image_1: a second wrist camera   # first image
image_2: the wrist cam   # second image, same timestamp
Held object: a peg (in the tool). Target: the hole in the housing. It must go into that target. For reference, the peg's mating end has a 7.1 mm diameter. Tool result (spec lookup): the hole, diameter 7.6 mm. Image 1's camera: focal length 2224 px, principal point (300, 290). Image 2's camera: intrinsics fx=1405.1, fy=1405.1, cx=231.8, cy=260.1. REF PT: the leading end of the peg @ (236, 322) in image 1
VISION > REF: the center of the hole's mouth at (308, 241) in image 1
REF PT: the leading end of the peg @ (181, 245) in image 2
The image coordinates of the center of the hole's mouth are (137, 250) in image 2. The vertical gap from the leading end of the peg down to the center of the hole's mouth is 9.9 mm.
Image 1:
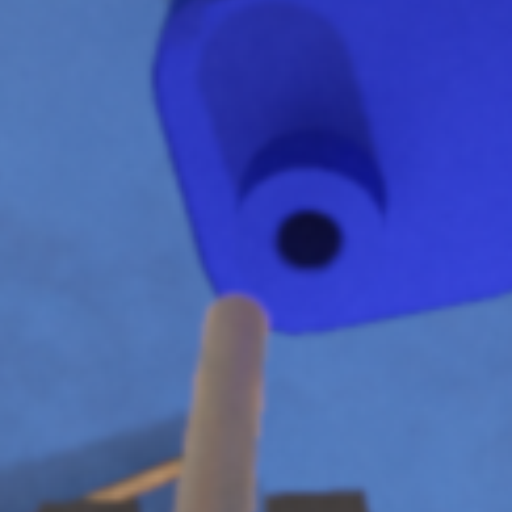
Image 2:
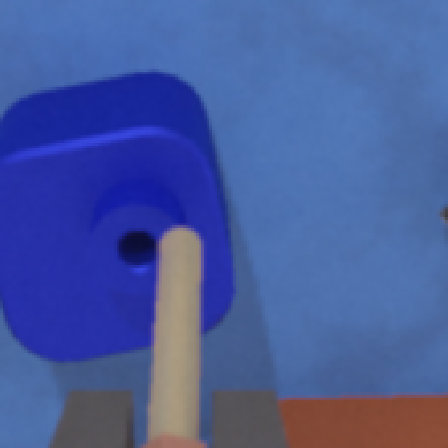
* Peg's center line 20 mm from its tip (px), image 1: (228, 391)
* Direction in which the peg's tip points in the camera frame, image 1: [0.02, -0.35, 0.94]
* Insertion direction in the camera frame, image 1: [0.04, -0.42, 0.90]
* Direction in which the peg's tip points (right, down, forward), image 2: [-0.01, -0.50, 0.87]
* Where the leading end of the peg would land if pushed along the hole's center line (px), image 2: (180, 222)
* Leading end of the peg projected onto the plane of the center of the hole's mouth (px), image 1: (242, 285)
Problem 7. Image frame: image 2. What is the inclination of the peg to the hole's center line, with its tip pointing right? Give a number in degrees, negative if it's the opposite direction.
2
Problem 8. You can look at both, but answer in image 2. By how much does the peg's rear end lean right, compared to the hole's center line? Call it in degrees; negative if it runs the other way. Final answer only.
-2
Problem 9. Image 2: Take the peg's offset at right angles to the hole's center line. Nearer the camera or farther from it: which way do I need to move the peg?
Farther from it.
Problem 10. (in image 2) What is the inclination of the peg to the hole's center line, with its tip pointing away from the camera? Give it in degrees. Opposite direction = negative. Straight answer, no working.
-5
